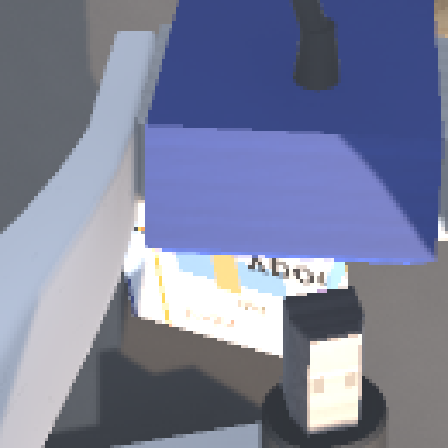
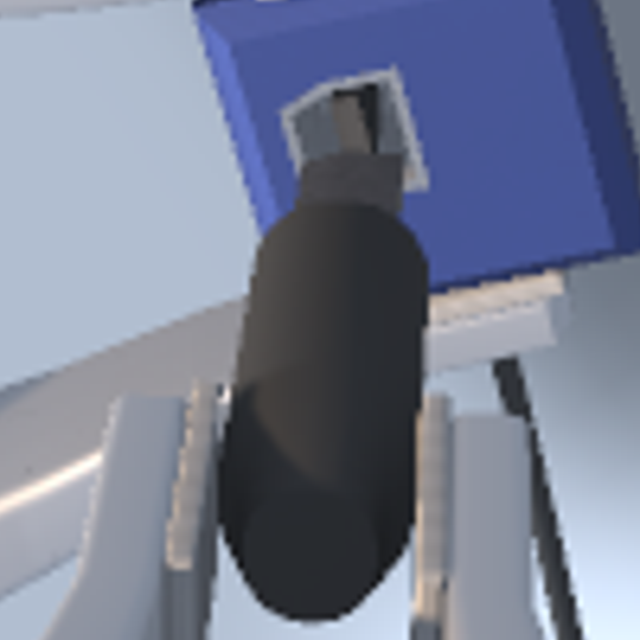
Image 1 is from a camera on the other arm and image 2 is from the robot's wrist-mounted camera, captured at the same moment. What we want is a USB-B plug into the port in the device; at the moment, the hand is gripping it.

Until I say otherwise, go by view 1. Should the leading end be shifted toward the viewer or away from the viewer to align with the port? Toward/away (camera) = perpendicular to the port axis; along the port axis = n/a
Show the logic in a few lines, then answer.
View 1: leading end at (327, 313), port at (311, 213)
View 2: leading end at (351, 199), port at (352, 140)
Let g be the gap along the axis, d the offset away from view 1's camera, and s the offset to the right in view 1
s ≈ 2.1 mm
In view 1 it looks 9.8 mm out along the axis: 0.8 g - 0.6 d = 9.8
In view 2 it looks 0.4 mm across the axis (right is positive): 0.95 d - 0.32 s = 0.4
Solving: g = 13.1 mm, d = 1.1 mm
=> toward
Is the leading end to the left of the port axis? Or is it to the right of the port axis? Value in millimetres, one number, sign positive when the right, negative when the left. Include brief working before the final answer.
Leading end at (327, 313), port at (311, 213)
Gap along the axis ≈ 13.0 mm
Pushed straight in, it lands at (331, 207)
Its miss has a component of 20.2 px to the right
Scale that way ≈ 9.54 px/mm
Offset = 20.2 / 9.54 = 2.1 mm
=> 2.1
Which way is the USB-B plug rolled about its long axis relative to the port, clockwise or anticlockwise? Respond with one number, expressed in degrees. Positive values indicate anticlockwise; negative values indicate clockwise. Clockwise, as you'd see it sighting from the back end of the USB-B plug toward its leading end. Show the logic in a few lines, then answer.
Across its leading end, its midline runs from (290, 319) to (362, 307)
Matched to the port, that would run from (289, 311) to (364, 314)
So it's rolled about 17° clockwise
=> -17
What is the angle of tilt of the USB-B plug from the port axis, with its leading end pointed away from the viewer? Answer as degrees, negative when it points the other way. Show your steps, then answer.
Leading end at (327, 313)
10 mm back along its center line: (325, 391)
If it were straight, that would be at (323, 391)
The difference has a component of 0.4 px toward the viewer
At about 7.02 px/mm, that's 0.4 / 7.02 = 0.1 mm
Its back end leans asin(0.1 / 10) = 1° that way, so its leading end points away from the viewer
=> 1
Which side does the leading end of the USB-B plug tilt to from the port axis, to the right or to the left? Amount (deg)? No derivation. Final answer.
left, 1°
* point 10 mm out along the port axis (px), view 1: (307, 295)
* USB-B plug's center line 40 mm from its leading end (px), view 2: (311, 543)
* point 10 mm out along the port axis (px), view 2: (345, 206)
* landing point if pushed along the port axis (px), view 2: (359, 113)
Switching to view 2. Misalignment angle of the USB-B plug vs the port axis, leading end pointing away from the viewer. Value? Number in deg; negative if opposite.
1
